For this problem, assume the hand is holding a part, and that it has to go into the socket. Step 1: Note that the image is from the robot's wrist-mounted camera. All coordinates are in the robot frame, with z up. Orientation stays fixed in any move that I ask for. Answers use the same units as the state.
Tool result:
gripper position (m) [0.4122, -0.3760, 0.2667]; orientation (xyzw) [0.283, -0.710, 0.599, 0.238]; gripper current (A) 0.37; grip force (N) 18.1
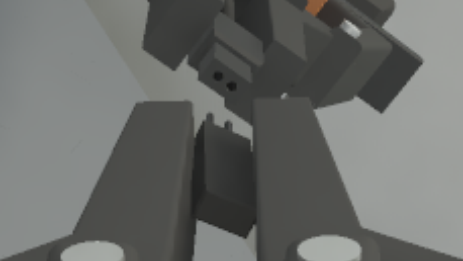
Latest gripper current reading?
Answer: 0.37 A
